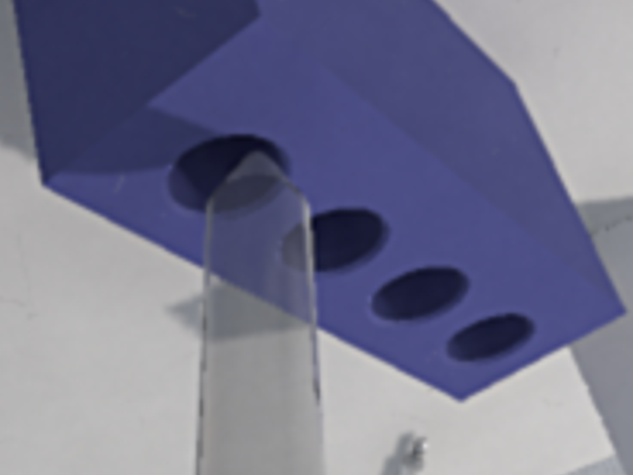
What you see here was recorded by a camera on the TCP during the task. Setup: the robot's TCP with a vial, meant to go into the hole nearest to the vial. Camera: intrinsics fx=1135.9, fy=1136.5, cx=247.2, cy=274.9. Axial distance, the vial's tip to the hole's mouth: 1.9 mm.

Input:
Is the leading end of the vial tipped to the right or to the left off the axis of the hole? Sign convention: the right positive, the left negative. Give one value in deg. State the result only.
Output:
9
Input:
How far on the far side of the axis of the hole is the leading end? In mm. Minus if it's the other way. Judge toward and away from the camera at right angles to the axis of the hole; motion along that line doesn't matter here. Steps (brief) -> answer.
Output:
Leading end at (257, 162), hole at (227, 179)
Gap along the axis ≈ 1.9 mm
Pushed straight in, it lands at (253, 149)
Its miss has a component of 21.5 px nearer to the camera
Scale that way ≈ 5.37 px/mm
Offset = 21.5 / 5.37 = 4.0 mm
So: -4.0
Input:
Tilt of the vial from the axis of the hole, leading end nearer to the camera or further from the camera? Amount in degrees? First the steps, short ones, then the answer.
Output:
If it were straight, the vial would be seen about 51° from end-on
It's seen about 35° from end-on
Its back end leans 51 - 35 = 16° nearer to the camera, so its leading end points further from the camera
So: Further, 16°
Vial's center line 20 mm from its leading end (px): (258, 276)
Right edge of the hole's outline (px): (284, 163)
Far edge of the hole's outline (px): (237, 214)
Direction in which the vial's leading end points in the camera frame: [0.00, -0.66, 0.75]
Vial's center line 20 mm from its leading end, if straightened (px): (299, 304)
